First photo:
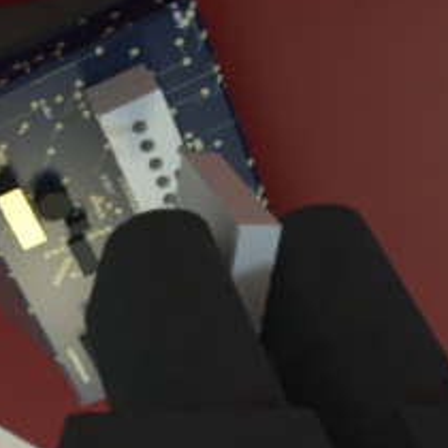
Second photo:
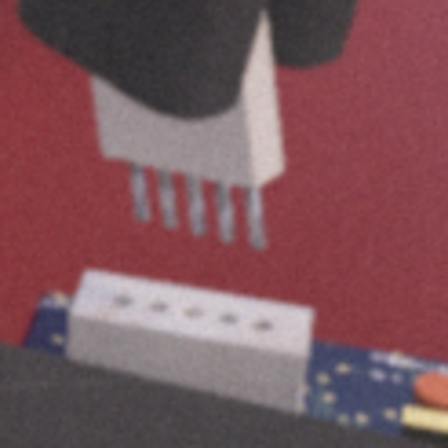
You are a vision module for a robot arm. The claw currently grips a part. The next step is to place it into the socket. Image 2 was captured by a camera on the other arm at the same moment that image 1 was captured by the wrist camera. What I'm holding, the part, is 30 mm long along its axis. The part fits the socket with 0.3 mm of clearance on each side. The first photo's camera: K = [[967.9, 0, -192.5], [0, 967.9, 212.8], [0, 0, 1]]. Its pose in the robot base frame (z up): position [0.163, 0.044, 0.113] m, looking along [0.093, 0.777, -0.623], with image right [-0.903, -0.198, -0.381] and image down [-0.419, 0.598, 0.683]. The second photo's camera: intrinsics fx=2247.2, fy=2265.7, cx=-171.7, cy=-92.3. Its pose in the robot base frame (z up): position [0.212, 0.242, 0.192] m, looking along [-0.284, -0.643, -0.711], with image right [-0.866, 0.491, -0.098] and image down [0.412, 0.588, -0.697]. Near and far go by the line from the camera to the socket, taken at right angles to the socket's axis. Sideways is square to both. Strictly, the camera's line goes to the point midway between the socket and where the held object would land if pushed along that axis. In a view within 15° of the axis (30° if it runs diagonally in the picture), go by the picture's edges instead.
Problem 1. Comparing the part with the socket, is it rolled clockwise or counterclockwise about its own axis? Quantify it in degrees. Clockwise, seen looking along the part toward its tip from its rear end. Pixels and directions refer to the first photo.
clockwise, 28°
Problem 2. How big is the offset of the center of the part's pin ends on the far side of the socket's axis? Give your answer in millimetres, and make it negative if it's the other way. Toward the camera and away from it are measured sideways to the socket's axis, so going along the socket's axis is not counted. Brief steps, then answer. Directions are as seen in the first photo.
The first photo: tip at (175, 197), socket at (155, 164)
The second photo: tip at (199, 231), socket at (191, 311)
Let g be the gap along the axis, d the offset away from the first photo's camera, and s the offset to the right in the first photo
s ≈ 0.1 mm
In the first photo it looks 5.2 mm out along the axis: 0.59 g + 0.81 d = 5.2
In the second photo it looks 7.8 mm out along the axis: 0.87 g + 0.5 s = 7.8
Solving: g = 8.9 mm, d = -0.1 mm
=> -0.1
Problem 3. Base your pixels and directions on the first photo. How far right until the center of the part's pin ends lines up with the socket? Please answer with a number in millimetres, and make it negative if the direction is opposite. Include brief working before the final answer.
Tip at (175, 197), socket at (155, 164)
Gap along the axis ≈ 8.9 mm
Pushed straight in, it lands at (155, 163)
Its miss has a component of 0.5 px right
Scale that way ≈ 7.26 px/mm
Offset = 0.5 / 7.26 = 0.1 mm
=> -0.1
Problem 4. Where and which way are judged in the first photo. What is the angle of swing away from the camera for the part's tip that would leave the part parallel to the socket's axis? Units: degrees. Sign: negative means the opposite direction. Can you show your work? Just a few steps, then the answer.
Tip at (175, 197)
30 mm back along its center line: (244, 302)
If it were straight, that would be at (260, 343)
The difference has a component of 39.6 px toward the camera
At about 6.54 px/mm, that's 39.6 / 6.54 = 6.1 mm
Its rear end leans asin(6.1 / 30) = 12° that way, so its tip points away from the camera
=> -12
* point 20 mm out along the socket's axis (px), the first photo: (202, 244)
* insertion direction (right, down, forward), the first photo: [0.00, -0.56, 0.83]
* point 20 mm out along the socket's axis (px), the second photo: (210, 129)
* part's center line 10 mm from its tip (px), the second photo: (187, 138)
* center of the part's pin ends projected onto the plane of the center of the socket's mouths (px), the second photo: (191, 311)
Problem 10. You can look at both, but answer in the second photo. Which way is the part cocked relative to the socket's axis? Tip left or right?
right
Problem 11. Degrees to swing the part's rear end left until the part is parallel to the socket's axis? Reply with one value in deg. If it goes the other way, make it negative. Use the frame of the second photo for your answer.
-12
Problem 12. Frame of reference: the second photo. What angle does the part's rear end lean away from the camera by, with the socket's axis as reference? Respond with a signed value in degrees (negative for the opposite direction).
1
